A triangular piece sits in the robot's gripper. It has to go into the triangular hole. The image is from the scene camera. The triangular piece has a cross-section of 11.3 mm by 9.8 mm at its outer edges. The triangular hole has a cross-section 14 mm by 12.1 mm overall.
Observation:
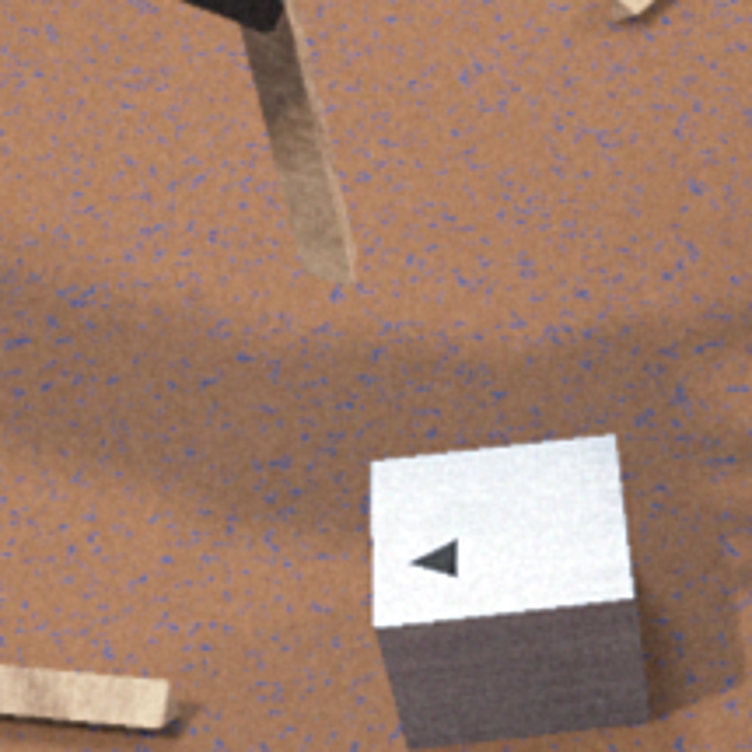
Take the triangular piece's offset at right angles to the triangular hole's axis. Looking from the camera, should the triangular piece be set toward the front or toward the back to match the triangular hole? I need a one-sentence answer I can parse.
It should be set toward the back.
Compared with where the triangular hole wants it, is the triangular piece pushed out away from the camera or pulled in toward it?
Pulled in
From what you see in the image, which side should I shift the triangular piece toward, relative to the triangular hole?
The right
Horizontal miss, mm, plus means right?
-6.7 mm
